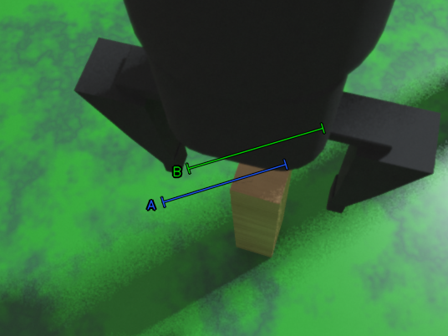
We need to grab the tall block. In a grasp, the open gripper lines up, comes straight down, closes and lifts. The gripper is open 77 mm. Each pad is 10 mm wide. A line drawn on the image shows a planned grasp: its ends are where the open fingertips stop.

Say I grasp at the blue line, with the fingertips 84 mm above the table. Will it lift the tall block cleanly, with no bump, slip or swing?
No.
